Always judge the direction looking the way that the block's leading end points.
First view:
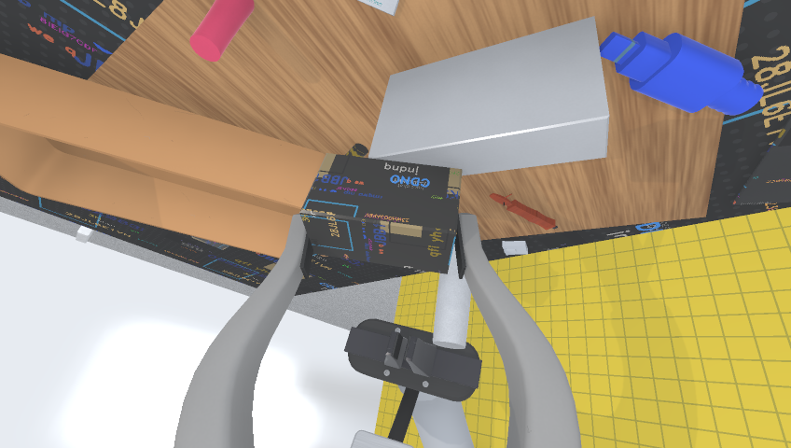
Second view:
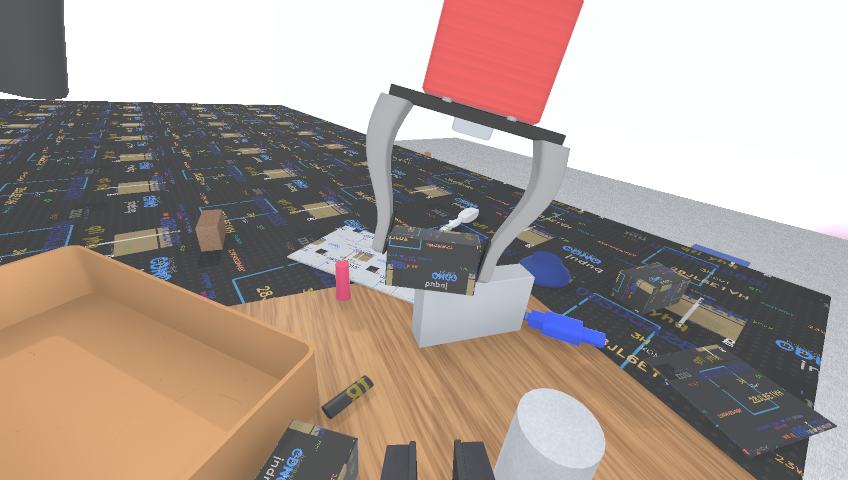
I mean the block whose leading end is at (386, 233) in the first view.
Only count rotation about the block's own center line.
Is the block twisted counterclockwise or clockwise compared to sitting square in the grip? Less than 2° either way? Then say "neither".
Clockwise

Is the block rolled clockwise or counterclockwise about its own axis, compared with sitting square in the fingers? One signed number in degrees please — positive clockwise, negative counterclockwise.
+10
